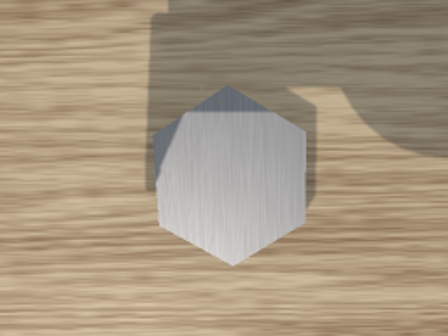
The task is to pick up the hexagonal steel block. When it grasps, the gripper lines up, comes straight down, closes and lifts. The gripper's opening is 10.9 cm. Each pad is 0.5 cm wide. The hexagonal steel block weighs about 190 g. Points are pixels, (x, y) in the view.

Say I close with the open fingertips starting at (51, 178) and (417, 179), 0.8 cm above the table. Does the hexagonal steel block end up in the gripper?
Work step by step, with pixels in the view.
Way in: clear.
The fingers overlap it by 0.6 cm from their tips.
Width at the pads: 4.2 cm
Once gripped, the pads press on it head-on.
Weight: about 190 g
Center of mass: (231, 178), 0.0 cm horizontally from the middle of where it's gripped
The pads can hold that.
Answer: Yes.
